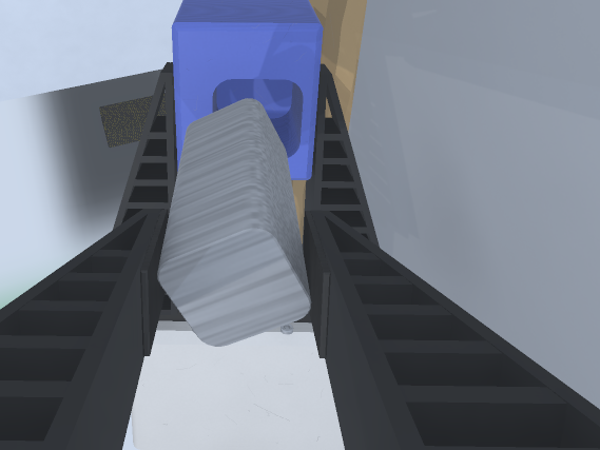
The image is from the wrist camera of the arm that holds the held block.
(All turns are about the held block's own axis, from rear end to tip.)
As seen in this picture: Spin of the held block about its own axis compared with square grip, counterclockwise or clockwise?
counterclockwise

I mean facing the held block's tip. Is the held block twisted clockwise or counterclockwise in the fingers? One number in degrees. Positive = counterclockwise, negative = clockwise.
-27

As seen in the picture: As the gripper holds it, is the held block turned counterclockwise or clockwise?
counterclockwise

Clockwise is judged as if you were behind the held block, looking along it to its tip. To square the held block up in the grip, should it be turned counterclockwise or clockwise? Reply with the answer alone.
clockwise

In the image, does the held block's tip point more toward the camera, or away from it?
away
